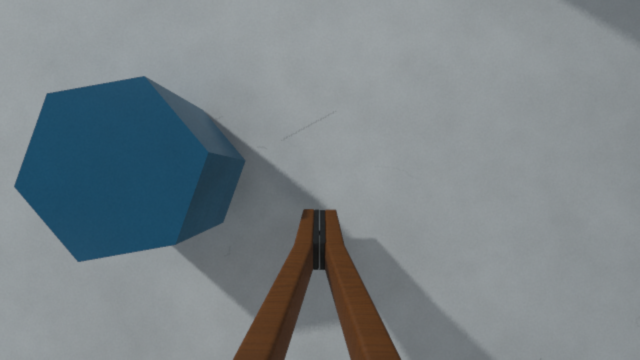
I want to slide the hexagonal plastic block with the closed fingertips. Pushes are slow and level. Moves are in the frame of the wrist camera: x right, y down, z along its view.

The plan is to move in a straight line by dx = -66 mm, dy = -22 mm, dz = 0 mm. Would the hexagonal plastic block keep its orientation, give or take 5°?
Yes.

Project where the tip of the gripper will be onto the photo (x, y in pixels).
(172, 174)

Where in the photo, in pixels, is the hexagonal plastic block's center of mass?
(152, 171)
